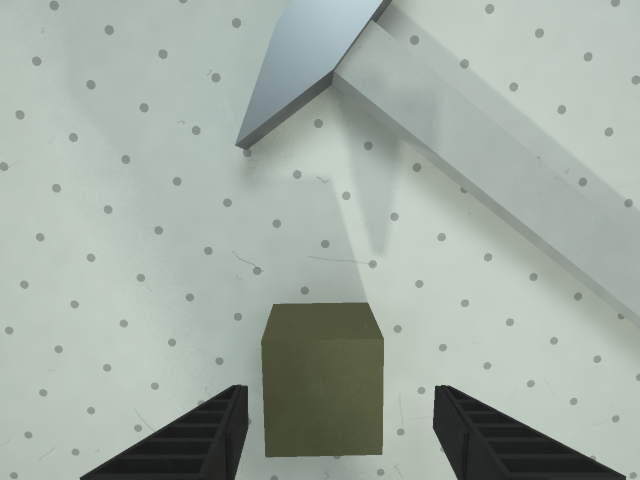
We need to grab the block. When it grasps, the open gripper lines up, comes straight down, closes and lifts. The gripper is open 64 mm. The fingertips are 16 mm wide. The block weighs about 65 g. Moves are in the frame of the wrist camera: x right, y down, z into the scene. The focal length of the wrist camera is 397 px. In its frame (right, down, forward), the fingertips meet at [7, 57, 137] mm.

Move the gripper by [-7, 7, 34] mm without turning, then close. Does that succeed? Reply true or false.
true

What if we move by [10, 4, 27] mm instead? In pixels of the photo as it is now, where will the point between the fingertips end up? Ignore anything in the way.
[361, 389]
